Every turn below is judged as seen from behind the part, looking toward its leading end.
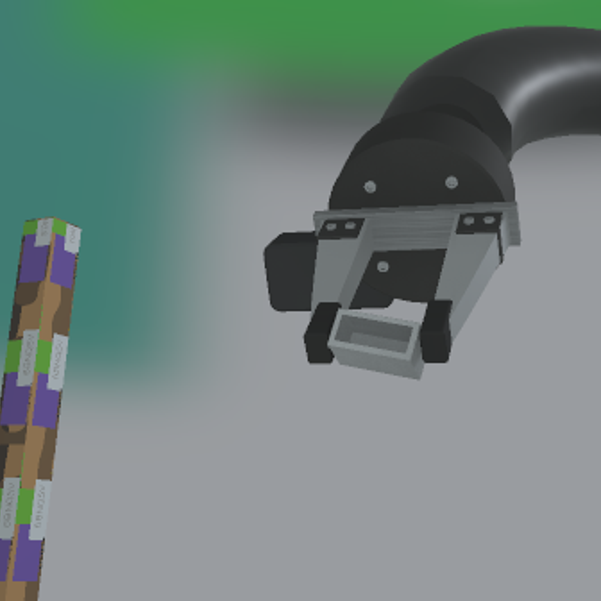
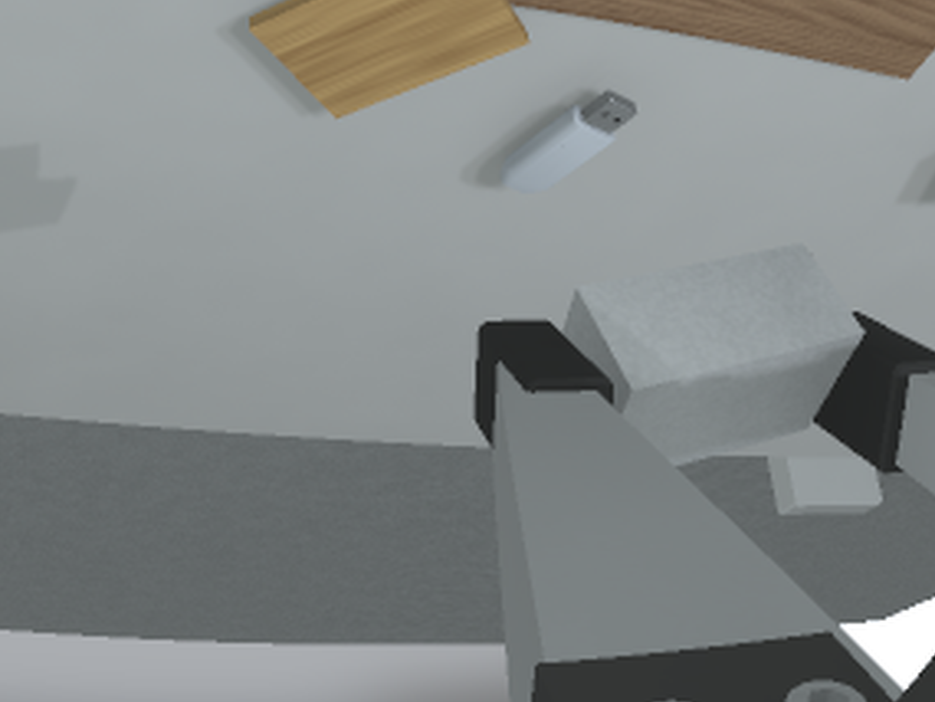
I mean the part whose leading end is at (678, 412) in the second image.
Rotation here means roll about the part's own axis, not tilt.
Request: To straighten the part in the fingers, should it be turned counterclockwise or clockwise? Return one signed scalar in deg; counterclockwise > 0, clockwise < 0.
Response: -12
